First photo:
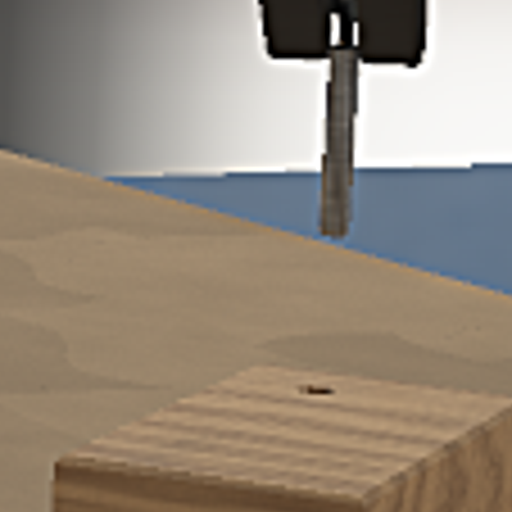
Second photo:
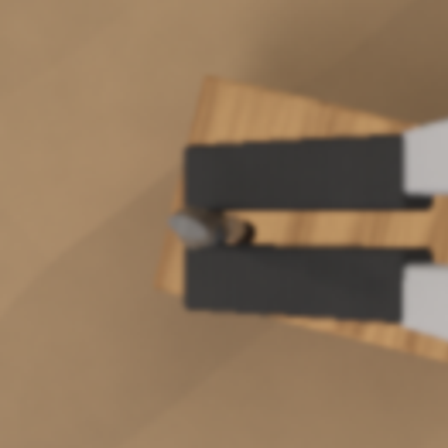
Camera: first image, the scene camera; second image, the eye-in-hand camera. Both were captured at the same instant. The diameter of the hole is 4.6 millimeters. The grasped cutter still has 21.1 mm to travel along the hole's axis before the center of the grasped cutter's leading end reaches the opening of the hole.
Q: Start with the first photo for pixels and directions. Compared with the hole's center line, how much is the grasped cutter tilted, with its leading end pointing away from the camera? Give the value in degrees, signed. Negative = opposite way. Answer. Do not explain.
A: 1

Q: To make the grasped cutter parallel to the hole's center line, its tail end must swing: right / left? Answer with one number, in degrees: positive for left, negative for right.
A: 0
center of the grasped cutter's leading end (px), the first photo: (333, 234)
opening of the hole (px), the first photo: (316, 390)
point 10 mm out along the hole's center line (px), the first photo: (320, 316)
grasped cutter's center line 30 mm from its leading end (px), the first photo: (347, 10)
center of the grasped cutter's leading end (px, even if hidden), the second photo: (231, 227)
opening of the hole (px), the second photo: (244, 232)
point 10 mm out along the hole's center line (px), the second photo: (239, 233)
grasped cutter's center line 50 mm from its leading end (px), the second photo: (194, 227)
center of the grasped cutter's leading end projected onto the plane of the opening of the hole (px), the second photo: (241, 227)
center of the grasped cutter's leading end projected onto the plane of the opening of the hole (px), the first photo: (323, 390)

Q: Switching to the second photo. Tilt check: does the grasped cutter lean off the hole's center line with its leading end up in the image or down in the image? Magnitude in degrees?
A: 0°

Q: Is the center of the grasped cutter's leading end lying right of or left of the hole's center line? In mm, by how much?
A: left, 0.5 mm
